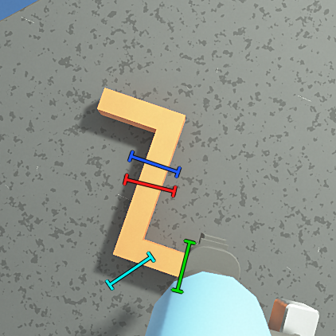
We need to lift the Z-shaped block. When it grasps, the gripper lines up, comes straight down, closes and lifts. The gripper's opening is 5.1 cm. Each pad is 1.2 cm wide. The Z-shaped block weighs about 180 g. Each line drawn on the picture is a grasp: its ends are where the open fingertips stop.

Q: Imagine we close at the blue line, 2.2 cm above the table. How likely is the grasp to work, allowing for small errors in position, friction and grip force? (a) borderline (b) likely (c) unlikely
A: b
